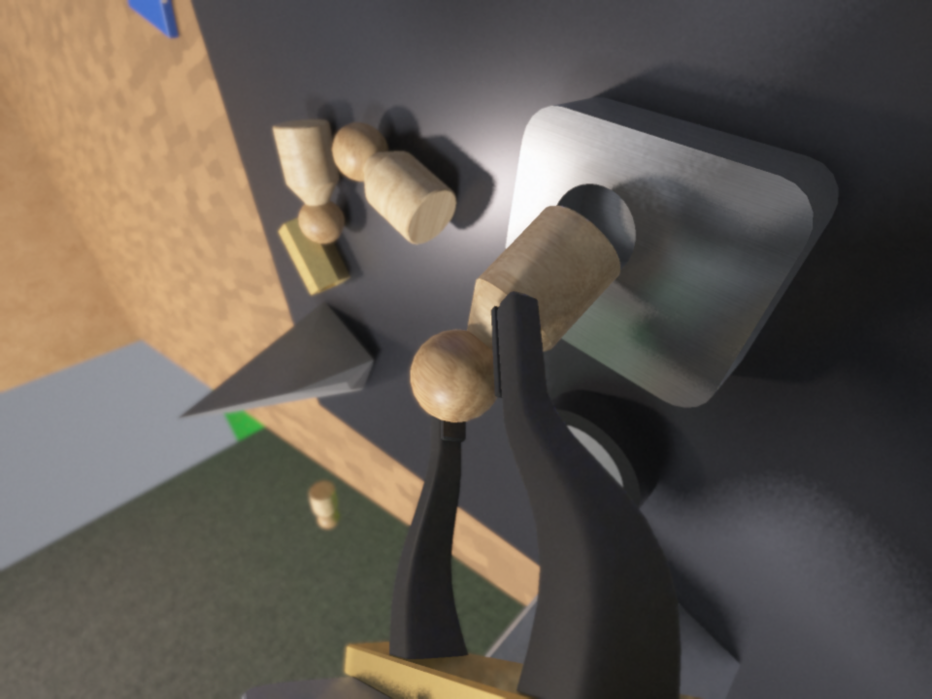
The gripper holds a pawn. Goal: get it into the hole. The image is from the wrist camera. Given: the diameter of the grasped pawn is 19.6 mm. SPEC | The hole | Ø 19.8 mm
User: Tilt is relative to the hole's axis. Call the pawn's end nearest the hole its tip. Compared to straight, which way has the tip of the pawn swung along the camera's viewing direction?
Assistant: Toward the camera
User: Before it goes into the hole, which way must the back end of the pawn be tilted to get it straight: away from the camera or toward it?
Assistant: The back end must be tilted 29° toward the camera.
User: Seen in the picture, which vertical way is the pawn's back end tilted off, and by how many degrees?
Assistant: Down, 19°
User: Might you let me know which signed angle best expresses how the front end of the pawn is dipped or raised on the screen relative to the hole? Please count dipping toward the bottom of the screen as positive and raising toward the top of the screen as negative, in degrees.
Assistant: -19°
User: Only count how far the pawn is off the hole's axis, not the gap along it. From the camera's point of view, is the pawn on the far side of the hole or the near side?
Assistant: The near side
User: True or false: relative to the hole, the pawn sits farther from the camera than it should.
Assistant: False
